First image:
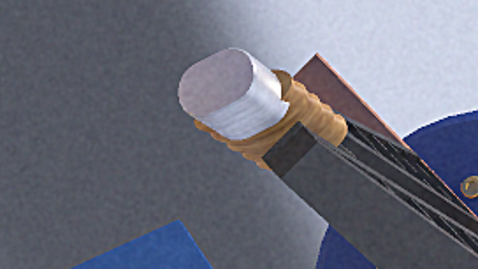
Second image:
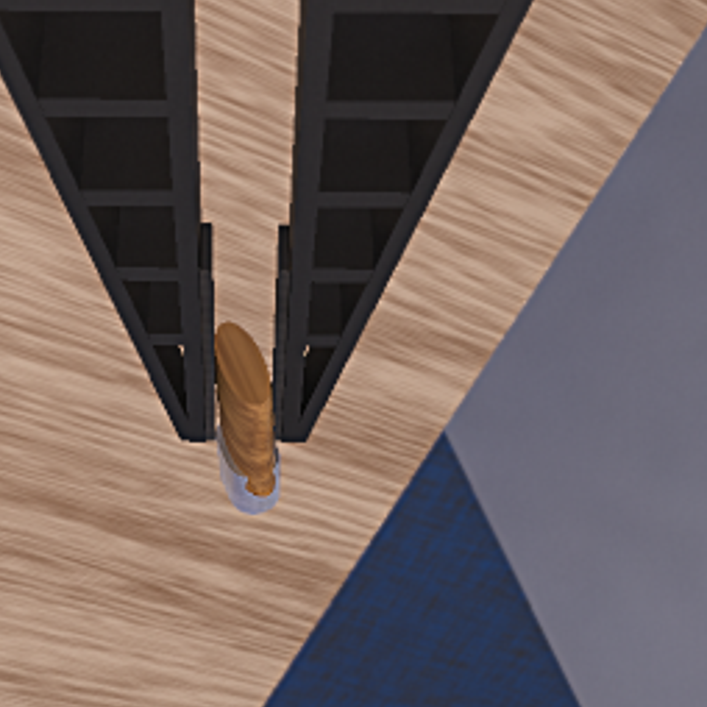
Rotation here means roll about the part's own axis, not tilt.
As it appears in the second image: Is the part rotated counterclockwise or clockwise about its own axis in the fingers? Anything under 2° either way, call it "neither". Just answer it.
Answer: Counterclockwise

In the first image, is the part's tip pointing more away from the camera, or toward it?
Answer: Toward

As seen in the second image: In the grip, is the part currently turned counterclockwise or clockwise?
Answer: Counterclockwise

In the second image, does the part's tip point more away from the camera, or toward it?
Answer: Away

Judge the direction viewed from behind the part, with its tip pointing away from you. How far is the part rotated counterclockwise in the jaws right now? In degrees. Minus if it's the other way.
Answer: 21
